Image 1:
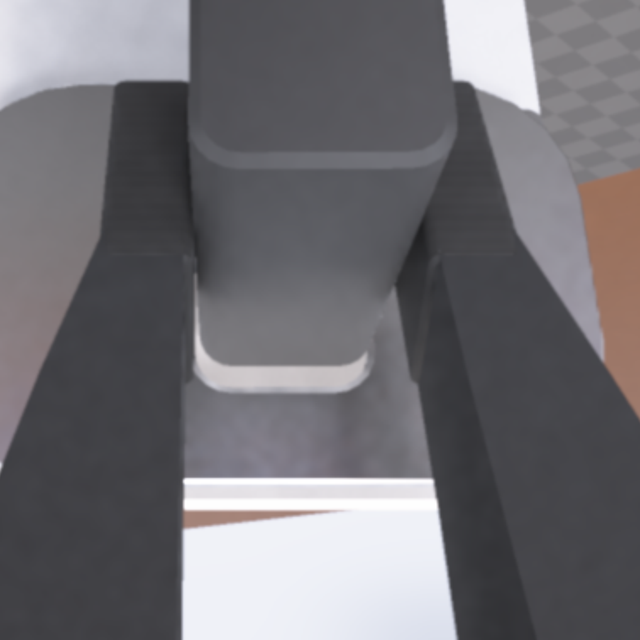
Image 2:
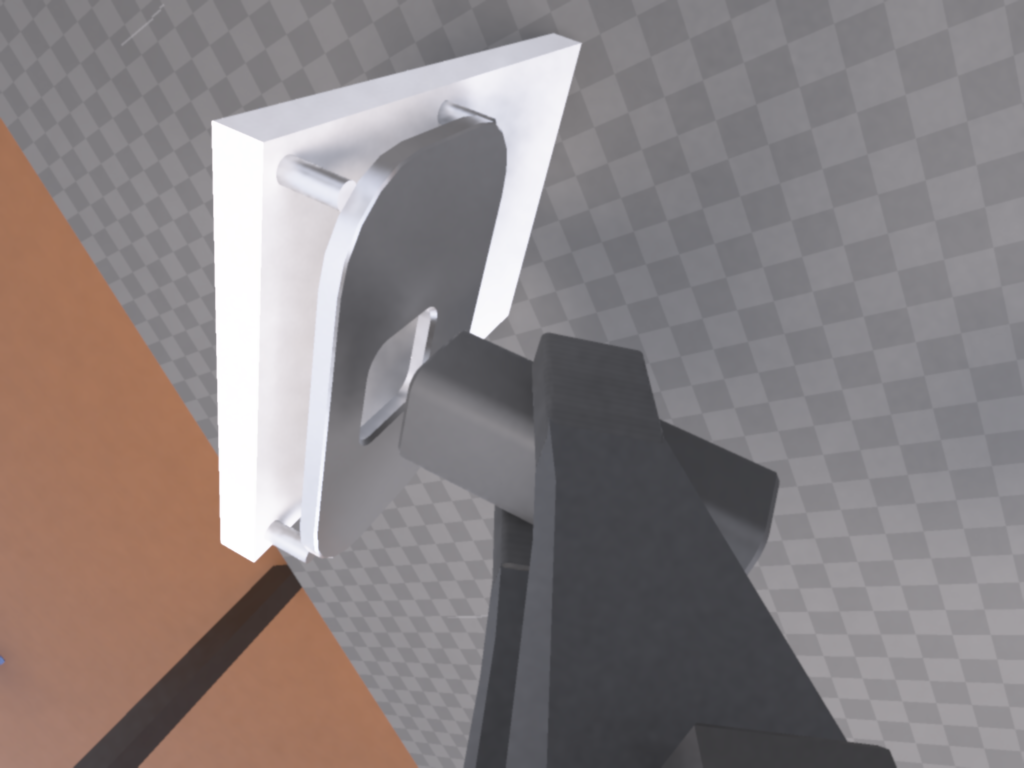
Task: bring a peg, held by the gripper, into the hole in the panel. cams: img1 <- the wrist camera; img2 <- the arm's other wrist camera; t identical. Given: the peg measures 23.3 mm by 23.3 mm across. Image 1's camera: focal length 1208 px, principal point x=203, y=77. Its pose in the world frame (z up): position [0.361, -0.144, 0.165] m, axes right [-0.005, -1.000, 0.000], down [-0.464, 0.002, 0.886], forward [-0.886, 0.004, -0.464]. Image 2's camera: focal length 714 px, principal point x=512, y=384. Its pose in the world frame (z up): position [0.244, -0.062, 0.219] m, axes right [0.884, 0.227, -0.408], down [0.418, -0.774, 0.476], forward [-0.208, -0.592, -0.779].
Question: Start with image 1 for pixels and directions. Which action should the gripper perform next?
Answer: It's lined up and straight, so push it straight in.
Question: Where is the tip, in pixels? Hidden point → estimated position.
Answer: x=282, y=285
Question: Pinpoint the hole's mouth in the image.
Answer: x=280, y=300
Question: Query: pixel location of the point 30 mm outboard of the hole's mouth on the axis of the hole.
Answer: x=292, y=227
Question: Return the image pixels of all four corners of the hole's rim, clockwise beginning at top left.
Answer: x=195, y=221, x=359, y=220, x=370, y=385, x=195, y=385
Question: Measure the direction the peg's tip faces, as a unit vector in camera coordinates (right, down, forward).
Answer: [0.01, 0.46, 0.89]
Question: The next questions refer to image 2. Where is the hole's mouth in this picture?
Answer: x=399, y=376
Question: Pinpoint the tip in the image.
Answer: x=430, y=391
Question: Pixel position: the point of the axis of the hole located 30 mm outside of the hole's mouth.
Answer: x=527, y=438
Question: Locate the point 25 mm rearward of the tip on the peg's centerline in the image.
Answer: x=538, y=443
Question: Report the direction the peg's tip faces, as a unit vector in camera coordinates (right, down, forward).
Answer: [-0.89, -0.41, 0.21]
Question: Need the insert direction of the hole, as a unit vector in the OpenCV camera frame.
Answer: [-0.88, -0.42, 0.21]
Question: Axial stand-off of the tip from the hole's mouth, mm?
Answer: 7 mm
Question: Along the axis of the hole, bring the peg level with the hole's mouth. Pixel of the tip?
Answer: x=399, y=376
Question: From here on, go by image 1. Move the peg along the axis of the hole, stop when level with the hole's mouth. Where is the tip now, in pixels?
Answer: x=280, y=301
